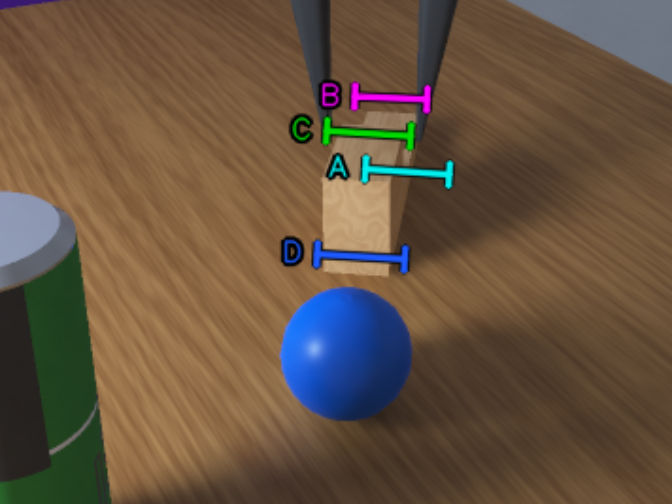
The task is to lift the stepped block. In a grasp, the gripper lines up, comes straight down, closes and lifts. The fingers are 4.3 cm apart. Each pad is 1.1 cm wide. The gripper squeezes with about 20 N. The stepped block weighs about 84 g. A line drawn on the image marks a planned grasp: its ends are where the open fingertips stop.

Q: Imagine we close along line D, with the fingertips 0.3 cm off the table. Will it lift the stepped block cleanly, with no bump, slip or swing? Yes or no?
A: Yes
